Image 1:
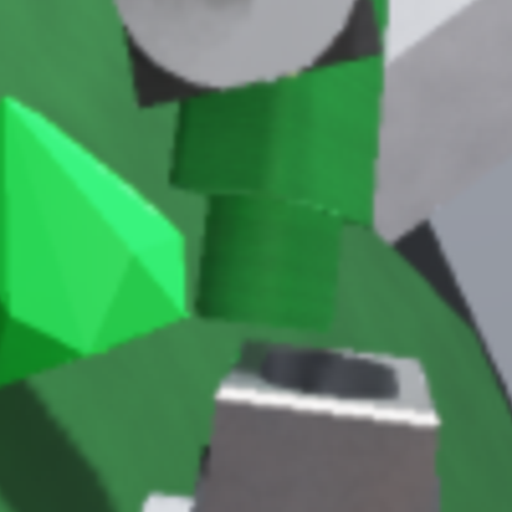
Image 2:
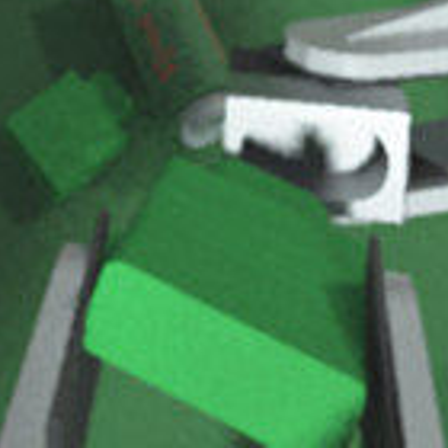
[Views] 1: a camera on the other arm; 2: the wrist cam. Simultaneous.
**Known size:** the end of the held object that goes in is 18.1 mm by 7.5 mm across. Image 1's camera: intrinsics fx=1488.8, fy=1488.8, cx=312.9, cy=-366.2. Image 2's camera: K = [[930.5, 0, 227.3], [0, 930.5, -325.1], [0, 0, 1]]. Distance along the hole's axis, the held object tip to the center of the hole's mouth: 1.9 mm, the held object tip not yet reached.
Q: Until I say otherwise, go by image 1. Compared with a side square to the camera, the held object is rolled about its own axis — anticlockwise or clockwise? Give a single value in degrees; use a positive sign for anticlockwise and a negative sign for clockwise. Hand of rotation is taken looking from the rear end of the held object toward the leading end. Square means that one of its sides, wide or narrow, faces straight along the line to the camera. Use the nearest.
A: -19

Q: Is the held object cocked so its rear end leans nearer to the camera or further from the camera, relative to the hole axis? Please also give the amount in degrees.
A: further, 7°

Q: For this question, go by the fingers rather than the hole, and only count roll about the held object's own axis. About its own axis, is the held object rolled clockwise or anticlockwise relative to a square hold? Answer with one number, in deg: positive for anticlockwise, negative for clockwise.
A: -16

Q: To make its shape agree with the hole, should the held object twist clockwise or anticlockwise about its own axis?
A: anticlockwise

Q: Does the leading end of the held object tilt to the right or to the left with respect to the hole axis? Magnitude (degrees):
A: right, 1°

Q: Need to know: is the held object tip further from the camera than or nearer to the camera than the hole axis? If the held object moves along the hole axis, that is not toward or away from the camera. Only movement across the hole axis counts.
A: further

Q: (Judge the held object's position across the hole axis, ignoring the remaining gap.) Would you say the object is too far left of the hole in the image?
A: Yes
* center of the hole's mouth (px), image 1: (330, 373)
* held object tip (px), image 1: (265, 325)
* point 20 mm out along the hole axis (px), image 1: (357, 90)
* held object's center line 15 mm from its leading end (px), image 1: (286, 125)
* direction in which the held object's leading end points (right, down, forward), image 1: [-0.10, 0.90, -0.42]
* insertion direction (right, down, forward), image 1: [-0.11, 0.94, -0.31]
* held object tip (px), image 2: (264, 202)
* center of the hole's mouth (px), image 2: (314, 159)
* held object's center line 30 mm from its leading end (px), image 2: (226, 338)
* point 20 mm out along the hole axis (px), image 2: (321, 232)
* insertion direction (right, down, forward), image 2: [0.05, 0.10, 0.99]
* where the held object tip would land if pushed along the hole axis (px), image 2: (265, 195)
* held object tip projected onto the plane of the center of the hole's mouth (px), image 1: (263, 351)

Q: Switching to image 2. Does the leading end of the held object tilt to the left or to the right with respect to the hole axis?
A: right
